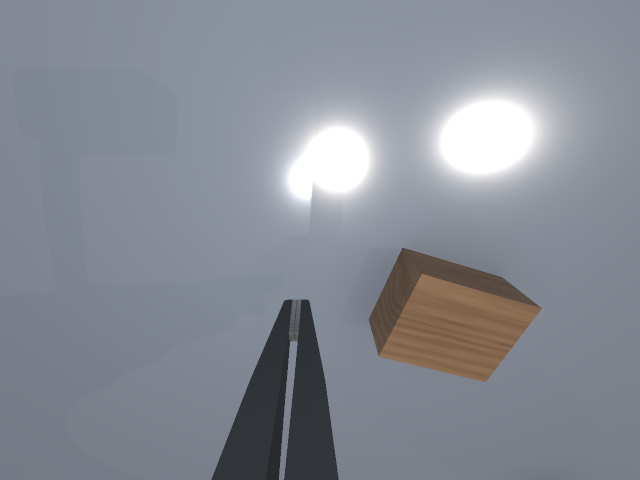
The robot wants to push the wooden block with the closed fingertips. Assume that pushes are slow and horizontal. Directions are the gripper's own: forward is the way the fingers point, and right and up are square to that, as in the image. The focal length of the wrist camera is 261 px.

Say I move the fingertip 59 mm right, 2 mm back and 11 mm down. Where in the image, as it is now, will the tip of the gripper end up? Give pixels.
(411, 320)

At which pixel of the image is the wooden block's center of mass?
(443, 314)

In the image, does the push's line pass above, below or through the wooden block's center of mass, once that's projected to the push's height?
Through it

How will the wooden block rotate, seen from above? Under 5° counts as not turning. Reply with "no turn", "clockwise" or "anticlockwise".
no turn

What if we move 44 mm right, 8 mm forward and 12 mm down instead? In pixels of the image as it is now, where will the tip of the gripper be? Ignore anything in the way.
(379, 307)

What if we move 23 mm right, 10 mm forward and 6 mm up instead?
(342, 279)
